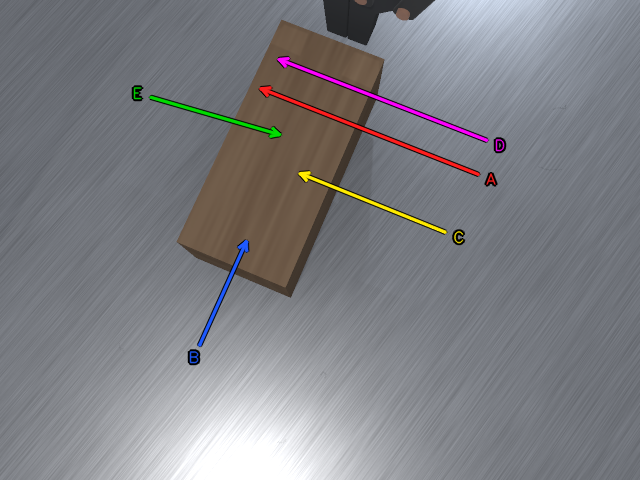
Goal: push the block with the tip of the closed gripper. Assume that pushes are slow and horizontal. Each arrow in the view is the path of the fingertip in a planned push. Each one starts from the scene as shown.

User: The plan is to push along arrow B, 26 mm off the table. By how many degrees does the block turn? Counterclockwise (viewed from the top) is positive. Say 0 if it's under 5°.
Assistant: 0

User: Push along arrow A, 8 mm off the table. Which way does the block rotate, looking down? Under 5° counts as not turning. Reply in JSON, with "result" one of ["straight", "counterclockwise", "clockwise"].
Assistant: {"result": "counterclockwise"}

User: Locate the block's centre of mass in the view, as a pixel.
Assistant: [286, 162]

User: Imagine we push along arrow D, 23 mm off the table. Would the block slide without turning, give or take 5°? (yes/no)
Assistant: no
